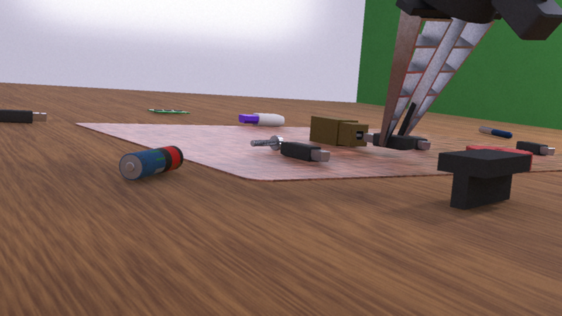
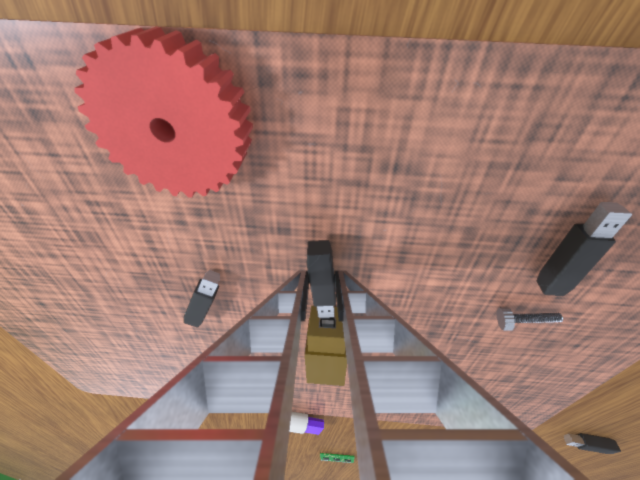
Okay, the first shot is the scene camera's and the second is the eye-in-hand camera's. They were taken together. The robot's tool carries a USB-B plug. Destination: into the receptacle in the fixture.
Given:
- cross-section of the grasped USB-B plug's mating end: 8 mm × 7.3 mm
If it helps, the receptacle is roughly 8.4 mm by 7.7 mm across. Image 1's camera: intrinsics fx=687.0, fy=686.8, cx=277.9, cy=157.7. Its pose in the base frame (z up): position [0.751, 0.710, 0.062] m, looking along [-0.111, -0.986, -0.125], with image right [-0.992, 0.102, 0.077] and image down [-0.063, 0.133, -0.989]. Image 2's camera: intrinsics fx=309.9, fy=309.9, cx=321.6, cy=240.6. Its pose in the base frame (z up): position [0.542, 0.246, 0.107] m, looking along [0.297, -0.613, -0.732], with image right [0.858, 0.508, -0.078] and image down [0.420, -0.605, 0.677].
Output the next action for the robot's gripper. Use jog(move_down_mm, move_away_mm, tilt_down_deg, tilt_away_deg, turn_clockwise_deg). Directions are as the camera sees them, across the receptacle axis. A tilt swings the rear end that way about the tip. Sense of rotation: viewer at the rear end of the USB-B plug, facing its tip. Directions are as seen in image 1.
jog(-0.5, -0.9, 0, -5, 4)
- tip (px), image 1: (366, 137)
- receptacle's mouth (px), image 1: (359, 135)
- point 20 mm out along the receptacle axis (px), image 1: (375, 138)
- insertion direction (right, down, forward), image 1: [-0.59, -0.15, 0.79]
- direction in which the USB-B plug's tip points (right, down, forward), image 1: [-0.66, -0.15, 0.74]
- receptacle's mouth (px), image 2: (327, 321)
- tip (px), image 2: (326, 311)
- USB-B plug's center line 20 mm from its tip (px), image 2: (323, 287)
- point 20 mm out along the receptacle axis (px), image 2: (328, 298)
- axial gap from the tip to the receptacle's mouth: 7.8 mm
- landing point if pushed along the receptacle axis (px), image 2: (326, 320)
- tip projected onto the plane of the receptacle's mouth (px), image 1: (360, 136)
